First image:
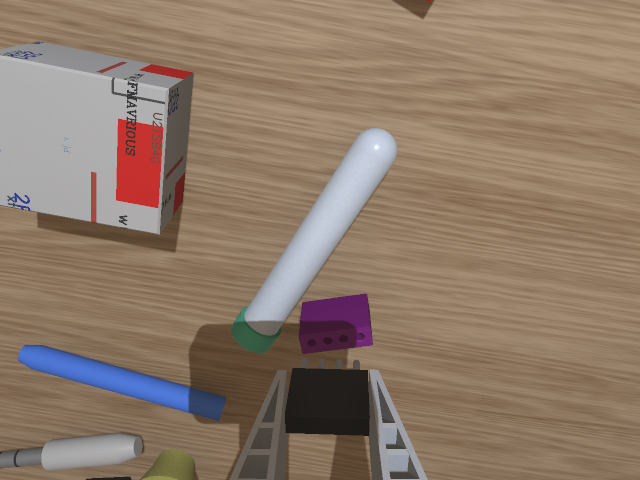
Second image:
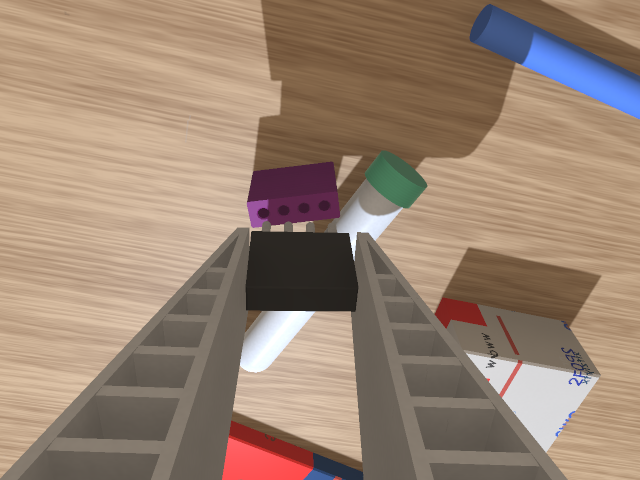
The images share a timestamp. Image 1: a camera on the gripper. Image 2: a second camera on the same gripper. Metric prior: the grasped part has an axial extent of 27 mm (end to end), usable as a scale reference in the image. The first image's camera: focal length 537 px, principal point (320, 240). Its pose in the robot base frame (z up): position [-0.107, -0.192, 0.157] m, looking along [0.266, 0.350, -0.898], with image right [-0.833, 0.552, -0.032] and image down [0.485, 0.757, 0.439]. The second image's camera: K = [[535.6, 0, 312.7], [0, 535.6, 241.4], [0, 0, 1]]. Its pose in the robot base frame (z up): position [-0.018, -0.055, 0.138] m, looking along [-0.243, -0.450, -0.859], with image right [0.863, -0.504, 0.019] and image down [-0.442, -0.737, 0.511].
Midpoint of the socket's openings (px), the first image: (335, 340)
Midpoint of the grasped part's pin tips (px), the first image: (330, 361)
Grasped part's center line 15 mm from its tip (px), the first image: (328, 394)
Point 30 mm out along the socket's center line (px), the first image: (335, 409)
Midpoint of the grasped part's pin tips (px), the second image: (299, 225)
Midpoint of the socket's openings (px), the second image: (293, 210)
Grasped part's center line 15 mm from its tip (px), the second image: (300, 263)
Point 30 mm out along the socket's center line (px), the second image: (292, 278)
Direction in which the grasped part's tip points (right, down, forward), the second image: [-0.04, -0.55, 0.83]
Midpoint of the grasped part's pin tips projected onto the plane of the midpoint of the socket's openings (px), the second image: (299, 207)
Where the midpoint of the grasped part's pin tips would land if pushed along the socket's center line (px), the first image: (331, 342)

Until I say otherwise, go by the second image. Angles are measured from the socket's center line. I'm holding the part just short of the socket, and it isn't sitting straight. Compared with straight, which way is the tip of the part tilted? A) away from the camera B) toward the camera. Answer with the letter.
B

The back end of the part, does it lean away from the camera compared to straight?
Yes

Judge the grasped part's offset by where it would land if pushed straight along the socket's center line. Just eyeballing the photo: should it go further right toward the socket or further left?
It should go further left.

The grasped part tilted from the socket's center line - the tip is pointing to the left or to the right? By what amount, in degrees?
1° left

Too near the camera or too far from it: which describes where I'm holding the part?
Too near the camera.

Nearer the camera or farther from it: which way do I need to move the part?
Farther from it.

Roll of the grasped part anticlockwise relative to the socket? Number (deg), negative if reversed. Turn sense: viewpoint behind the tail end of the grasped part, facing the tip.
-10

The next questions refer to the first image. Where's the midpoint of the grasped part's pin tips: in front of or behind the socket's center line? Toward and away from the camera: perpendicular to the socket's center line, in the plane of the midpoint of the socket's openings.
Behind

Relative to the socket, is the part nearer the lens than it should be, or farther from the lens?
Farther
